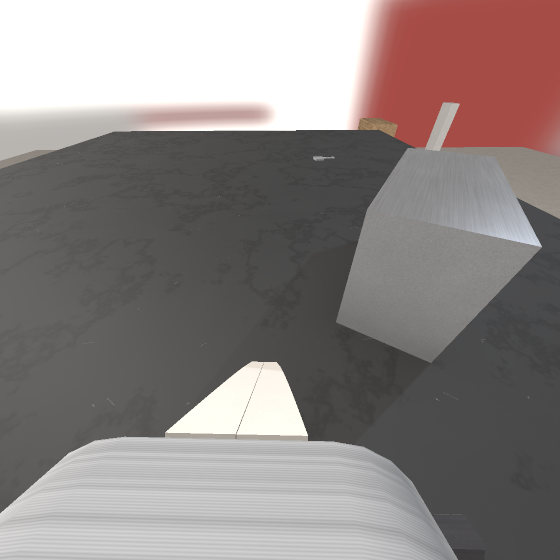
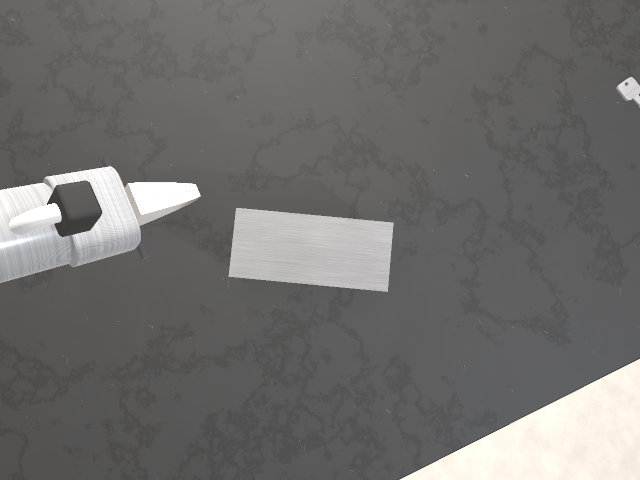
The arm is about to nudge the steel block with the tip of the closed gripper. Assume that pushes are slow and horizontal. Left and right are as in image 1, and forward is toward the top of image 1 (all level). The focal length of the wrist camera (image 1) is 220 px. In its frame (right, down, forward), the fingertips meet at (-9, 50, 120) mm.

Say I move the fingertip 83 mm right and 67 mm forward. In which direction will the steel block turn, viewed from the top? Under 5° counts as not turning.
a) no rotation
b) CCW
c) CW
a

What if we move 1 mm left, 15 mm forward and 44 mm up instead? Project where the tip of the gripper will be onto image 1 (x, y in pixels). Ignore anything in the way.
(259, 294)

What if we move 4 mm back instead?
(263, 377)

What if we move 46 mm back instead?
(258, 486)
